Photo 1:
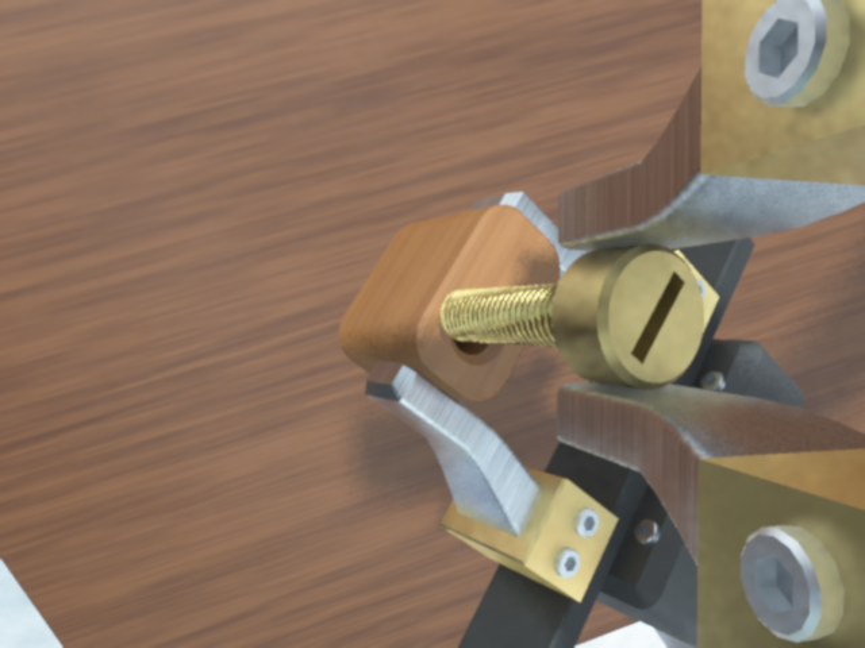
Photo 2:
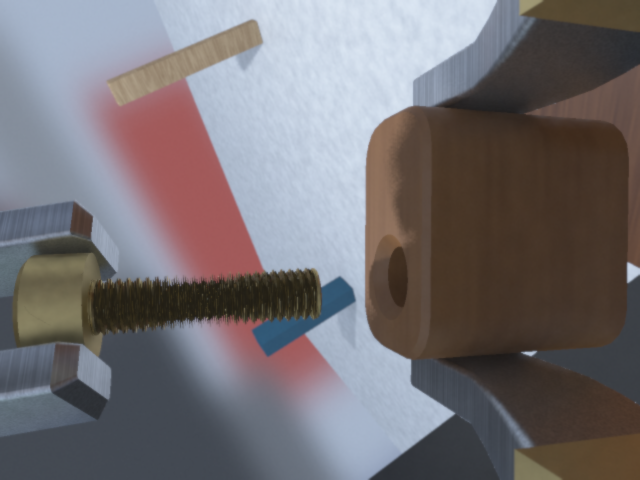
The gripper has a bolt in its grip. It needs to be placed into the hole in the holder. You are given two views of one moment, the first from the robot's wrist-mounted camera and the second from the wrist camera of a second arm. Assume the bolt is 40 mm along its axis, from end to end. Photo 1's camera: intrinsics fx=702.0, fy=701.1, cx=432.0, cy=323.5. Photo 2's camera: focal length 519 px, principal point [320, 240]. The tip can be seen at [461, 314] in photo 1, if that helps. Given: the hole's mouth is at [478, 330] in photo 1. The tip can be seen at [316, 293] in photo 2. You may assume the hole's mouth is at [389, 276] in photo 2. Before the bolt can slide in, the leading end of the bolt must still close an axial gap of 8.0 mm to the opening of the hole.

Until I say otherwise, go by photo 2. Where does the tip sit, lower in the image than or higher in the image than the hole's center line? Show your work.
Tip at [316, 293], hole at [389, 276]
Gap along the axis ≈ 8.0 mm
Pushed straight in, it lands at [365, 291]
Its miss has a component of 14.1 px down in the image
Scale that way ≈ 6.79 px/mm
Offset = 14.1 / 6.79 = 2.1 mm
=> Lower

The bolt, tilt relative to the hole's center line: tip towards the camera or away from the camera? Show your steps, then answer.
If it were straight, the bolt would be seen about 74° from end-on
It's seen about 77° from end-on
Its tail end leans 77 - 74 = 3° away from the camera, so its tip points towards the camera
=> Towards

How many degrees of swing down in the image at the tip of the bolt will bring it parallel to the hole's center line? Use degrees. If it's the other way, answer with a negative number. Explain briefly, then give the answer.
Tip at [316, 293]
30 mm back along its center line: [105, 306]
If it were straight, that would be at [103, 299]
The difference has a component of 8.0 px down in the image
At about 7.33 px/mm, that's 8.0 / 7.33 = 1.1 mm
Its tail end leans asin(1.1 / 30) = 2° that way, so its tip points up in the image
=> +2

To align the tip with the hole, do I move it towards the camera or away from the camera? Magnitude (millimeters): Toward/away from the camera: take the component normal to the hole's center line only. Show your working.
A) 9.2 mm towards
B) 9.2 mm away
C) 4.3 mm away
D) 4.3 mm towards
Photo 2: tip at [316, 293], hole at [389, 276]
Photo 1: tip at [461, 314], hole at [478, 330]
Let g be the gap along the axis, d the offset away from photo 2's camera, and s the offset downward in photo 2
s ≈ 2.1 mm
In photo 2 it looks 11.0 mm out along the axis: 0.92 g + 0.4 d - 0.01 s = 11.0
In photo 1 it looks -2.7 mm out along the axis: 0.59 g - 0.72 d - 0.37 s = -2.7
Solving: g = 8.0 mm, d = 9.2 mm
=> A
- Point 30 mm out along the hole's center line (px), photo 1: [611, 334]
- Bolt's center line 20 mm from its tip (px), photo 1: [541, 315]
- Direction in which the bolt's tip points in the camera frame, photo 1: [-0.48, -0.02, 0.88]
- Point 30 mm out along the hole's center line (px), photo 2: [164, 281]
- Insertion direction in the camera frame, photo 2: [0.96, 0.00, 0.28]
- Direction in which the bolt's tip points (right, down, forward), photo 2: [0.97, -0.04, 0.23]
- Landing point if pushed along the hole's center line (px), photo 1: [433, 314]

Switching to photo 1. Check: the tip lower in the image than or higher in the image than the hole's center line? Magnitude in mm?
2.5 mm higher

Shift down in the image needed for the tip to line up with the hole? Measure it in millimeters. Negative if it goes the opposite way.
+2.5
